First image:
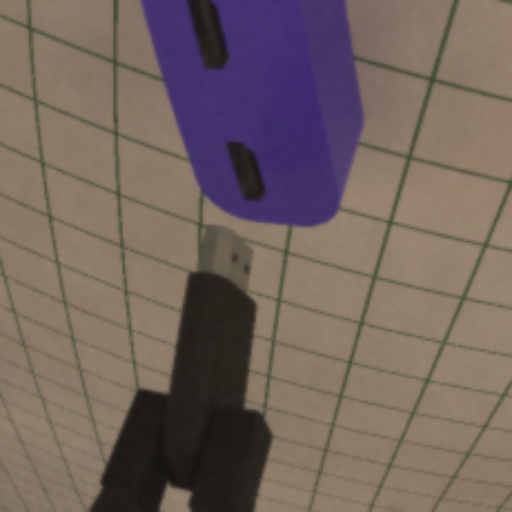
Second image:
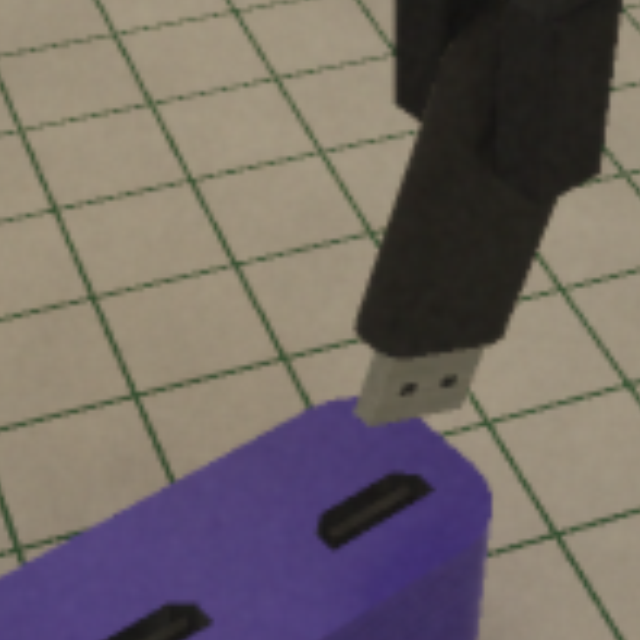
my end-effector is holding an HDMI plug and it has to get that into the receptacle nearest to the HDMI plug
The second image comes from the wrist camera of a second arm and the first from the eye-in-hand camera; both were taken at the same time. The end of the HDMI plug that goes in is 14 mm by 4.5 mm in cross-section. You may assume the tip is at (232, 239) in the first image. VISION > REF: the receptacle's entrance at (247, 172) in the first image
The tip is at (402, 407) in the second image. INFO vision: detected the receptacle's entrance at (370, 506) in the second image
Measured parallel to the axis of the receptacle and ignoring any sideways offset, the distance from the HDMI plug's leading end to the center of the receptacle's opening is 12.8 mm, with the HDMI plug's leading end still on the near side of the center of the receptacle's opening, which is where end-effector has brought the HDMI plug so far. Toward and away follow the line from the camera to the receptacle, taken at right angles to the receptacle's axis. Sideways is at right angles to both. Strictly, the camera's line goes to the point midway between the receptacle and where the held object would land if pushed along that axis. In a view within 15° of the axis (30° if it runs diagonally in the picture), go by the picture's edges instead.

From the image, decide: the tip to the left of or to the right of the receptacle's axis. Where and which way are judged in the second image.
Right
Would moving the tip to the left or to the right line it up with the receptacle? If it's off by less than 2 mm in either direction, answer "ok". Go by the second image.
Left
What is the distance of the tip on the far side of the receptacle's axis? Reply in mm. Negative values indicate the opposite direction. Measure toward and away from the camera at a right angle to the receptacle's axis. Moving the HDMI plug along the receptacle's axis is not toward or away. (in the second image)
2.8
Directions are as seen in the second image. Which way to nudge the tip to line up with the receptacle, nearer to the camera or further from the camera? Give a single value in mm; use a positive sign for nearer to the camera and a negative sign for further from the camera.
2.8
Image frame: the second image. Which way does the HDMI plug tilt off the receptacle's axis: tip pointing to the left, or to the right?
Left
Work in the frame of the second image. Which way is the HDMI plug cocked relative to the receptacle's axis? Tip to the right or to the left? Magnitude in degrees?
Left, 15.6 degrees
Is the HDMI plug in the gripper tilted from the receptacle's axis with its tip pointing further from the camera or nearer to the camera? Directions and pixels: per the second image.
Nearer
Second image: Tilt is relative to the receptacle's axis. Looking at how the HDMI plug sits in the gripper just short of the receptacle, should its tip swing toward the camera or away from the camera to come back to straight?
Its tip should swing 15.6° away from the camera.
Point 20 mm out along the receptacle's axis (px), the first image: (213, 254)
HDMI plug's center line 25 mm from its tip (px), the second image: (480, 194)
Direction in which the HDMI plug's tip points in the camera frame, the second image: [-0.30, 0.78, 0.55]
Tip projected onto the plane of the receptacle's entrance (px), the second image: (398, 489)
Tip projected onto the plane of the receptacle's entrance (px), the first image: (253, 188)
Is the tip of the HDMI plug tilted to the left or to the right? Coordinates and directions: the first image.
The tip is tilted to the left.
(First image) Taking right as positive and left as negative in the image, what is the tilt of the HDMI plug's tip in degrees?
-11.1°
